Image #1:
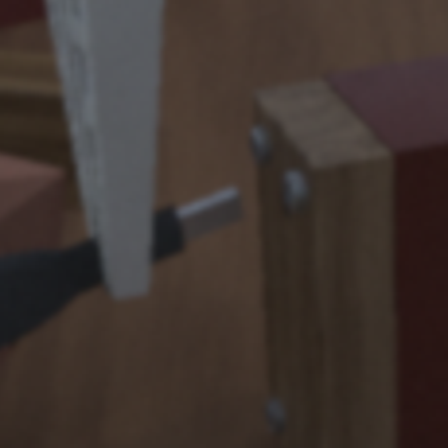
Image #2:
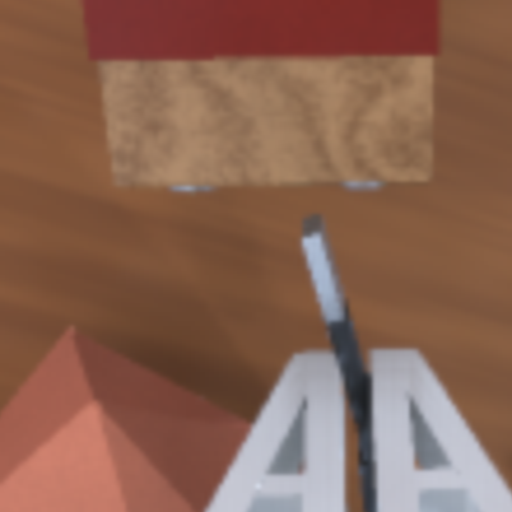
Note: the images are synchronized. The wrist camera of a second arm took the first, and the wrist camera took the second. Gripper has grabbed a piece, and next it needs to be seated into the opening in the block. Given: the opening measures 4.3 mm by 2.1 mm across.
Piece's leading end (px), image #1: x=239, y=203
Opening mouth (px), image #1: x=285, y=200
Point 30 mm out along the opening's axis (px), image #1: x=50, y=244
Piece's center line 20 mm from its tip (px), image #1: x=93, y=263
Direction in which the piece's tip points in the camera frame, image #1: [0.83, -0.36, 0.42]
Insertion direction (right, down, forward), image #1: [0.93, -0.18, 0.32]
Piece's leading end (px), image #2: x=311, y=225
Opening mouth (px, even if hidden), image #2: x=291, y=143
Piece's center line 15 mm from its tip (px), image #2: x=352, y=370
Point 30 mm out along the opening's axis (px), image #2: x=309, y=455
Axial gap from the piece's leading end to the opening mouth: 6.5 mm
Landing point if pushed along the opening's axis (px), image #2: x=307, y=150
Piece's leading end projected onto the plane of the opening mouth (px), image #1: x=289, y=193
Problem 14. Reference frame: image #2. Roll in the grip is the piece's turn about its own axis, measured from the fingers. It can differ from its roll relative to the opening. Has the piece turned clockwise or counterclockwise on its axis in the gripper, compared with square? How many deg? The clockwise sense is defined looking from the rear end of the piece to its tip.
Unclear from this view: somewhere between 24° clockwise and 12° counterclockwise. A closer look or another angle would help.
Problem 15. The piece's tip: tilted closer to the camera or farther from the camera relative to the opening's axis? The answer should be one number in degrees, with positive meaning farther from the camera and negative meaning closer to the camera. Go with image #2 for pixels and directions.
-6
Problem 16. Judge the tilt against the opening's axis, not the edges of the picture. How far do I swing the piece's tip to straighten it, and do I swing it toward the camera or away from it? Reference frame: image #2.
6°, away from the camera
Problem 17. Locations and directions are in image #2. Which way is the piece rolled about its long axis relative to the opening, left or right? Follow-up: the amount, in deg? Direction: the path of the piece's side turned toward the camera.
Can't tell exactly from this view: probably between 15° left and 21° right. I'd look again from closer, or from another side.
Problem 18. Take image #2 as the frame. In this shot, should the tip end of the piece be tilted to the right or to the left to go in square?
It should be tilted to the right.
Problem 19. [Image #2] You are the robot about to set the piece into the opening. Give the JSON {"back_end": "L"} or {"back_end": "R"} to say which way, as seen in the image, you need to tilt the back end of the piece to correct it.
{"back_end": "L"}
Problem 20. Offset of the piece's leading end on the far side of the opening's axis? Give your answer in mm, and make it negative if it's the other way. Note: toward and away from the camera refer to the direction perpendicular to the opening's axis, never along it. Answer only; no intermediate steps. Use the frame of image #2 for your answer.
-1.7
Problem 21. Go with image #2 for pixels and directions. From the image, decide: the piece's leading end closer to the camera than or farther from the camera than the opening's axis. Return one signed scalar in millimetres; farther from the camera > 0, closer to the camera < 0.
-1.7
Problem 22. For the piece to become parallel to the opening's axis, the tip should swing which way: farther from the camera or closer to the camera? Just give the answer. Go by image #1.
Closer
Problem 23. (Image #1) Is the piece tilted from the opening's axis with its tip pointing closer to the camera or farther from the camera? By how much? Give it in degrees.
7° farther
